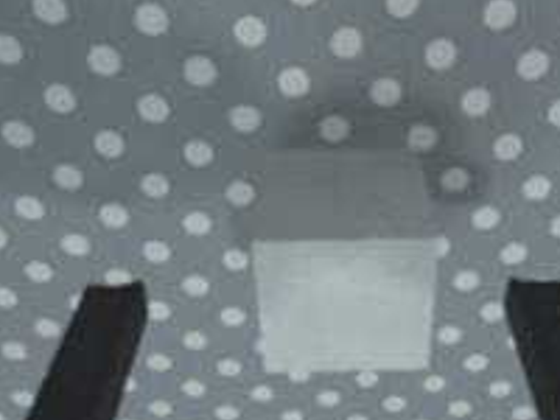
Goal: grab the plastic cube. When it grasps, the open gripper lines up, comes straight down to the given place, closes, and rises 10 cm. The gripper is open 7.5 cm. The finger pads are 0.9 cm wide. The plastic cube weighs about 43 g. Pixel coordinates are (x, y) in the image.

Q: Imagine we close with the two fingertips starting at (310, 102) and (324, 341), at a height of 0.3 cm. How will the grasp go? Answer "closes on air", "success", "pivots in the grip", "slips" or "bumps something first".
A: success
